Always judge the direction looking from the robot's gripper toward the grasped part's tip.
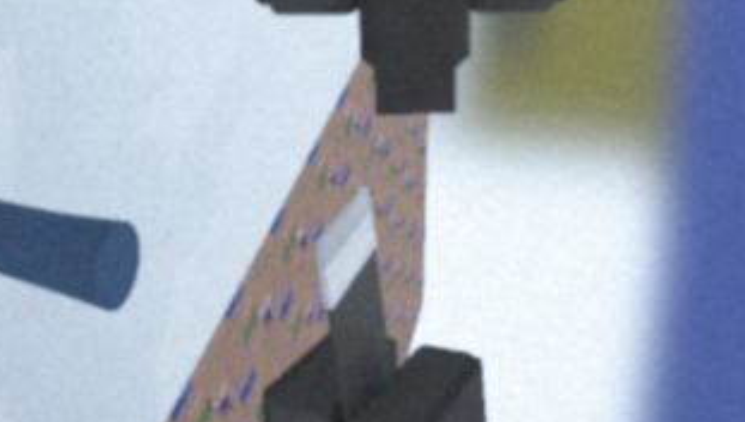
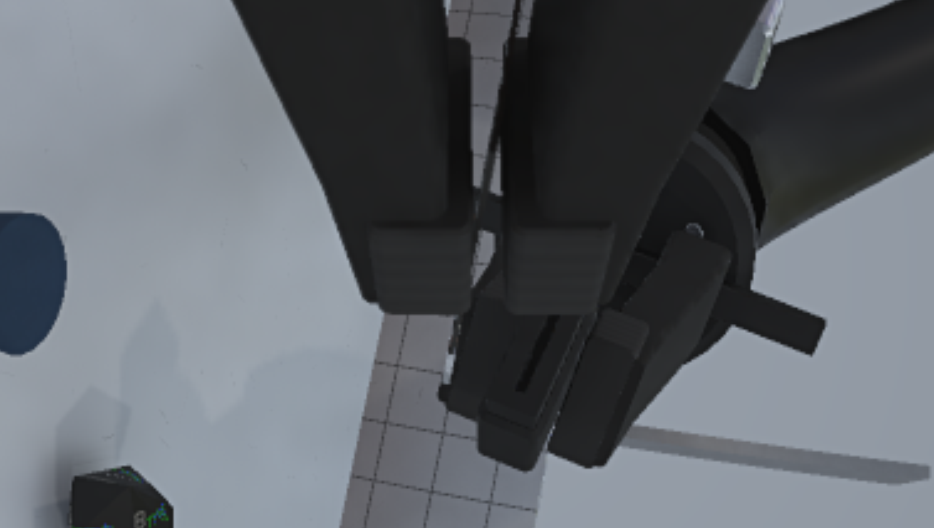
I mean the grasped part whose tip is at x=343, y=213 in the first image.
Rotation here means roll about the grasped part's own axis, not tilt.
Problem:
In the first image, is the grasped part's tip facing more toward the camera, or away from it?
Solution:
toward
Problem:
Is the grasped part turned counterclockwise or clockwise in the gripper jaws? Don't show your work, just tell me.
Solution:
clockwise
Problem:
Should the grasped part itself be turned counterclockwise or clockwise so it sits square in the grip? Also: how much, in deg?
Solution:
counterclockwise, 9°
